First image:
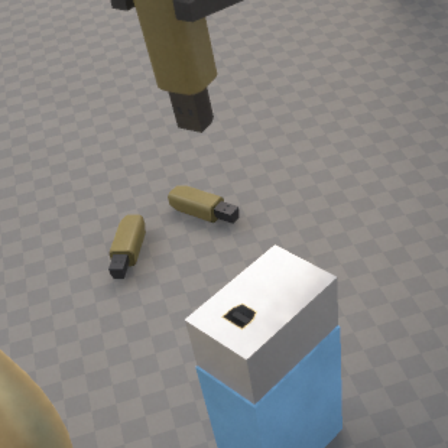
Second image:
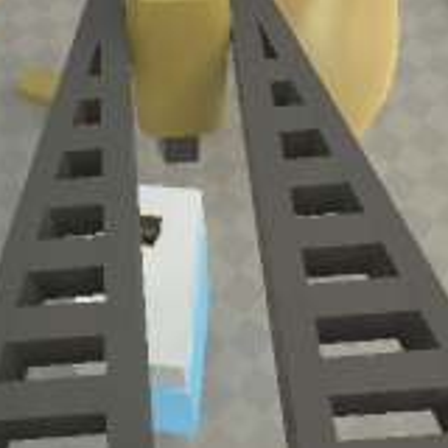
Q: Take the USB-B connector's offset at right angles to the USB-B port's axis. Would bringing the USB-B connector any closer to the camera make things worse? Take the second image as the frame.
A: Yes
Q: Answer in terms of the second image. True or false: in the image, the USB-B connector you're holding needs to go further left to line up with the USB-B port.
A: True
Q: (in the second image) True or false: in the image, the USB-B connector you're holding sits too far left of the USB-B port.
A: False
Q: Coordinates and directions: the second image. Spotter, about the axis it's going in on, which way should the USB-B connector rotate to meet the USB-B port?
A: Clockwise
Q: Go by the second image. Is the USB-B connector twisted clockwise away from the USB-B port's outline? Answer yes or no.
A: No
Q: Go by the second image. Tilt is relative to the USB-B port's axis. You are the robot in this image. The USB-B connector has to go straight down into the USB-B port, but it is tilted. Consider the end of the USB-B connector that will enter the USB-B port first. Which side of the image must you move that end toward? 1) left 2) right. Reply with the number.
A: 2
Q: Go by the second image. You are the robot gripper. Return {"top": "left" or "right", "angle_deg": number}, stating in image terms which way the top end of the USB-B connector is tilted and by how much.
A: {"top": "right", "angle_deg": 2}
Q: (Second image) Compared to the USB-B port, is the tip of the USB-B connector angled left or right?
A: Left.
